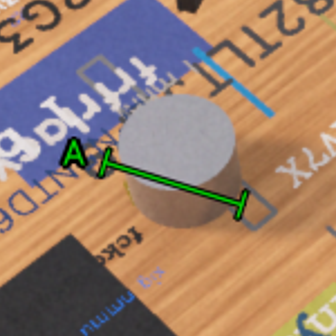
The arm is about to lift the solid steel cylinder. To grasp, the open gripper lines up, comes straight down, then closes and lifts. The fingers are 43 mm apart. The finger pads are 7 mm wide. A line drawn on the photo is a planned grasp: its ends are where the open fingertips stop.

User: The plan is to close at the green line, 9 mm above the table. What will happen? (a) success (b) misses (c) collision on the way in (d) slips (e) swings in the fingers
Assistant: a
